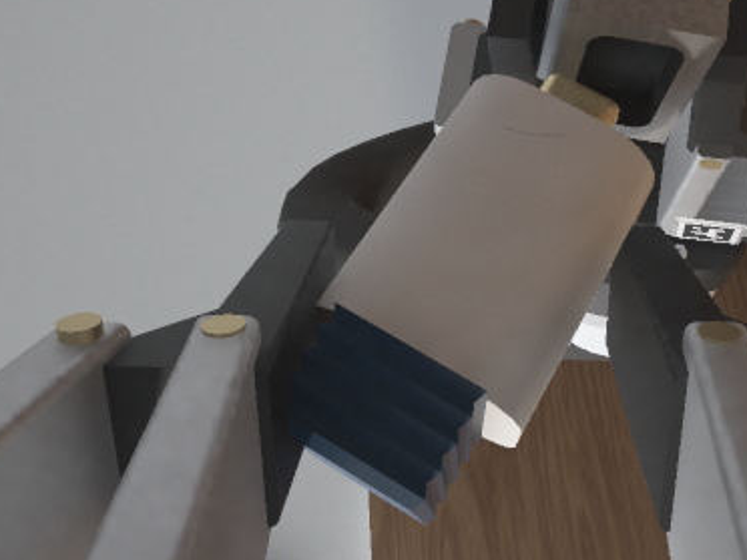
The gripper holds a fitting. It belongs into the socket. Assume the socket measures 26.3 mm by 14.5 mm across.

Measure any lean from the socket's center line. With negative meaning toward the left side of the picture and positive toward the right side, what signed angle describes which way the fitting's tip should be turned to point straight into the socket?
-21°
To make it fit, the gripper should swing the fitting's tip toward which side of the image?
Left
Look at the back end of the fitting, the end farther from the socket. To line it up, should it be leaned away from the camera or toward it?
Away
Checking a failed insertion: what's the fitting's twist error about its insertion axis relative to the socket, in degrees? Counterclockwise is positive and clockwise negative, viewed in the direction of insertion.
2°
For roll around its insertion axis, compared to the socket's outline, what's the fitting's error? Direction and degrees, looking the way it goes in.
Counterclockwise 2°
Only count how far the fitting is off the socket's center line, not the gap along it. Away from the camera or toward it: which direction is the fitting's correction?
Toward the camera.
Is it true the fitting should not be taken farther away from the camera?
Yes
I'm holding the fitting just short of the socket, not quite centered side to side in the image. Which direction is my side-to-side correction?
Rightward.
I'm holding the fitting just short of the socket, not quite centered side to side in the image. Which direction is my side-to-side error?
Leftward.
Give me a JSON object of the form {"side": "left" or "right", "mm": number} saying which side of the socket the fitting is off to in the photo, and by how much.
{"side": "left", "mm": 6.1}
